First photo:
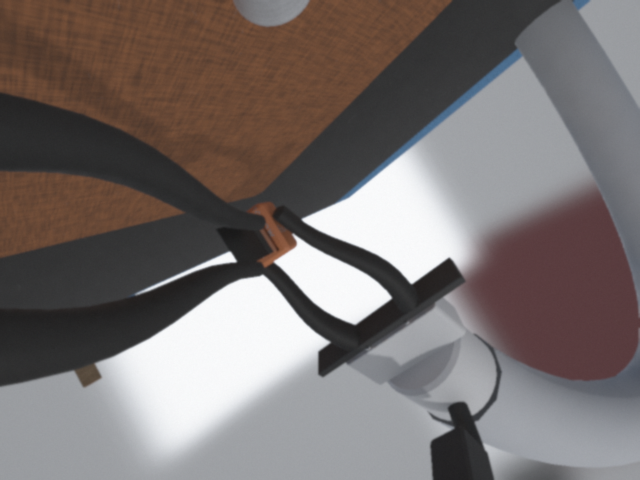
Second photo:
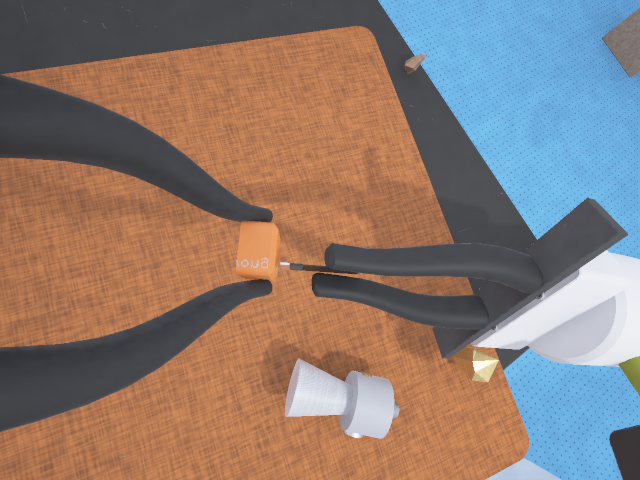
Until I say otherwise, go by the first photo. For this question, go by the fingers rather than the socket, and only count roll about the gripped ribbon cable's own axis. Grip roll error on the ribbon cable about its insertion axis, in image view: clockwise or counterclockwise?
counterclockwise

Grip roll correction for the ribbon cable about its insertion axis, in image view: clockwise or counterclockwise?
clockwise
